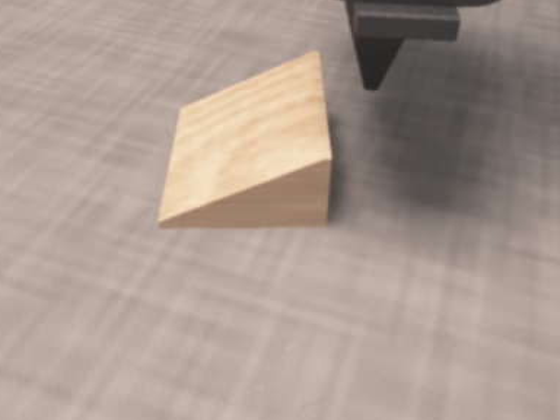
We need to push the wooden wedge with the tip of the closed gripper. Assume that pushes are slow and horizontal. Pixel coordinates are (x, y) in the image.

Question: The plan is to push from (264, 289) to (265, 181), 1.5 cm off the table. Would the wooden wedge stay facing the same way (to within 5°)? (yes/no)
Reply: yes
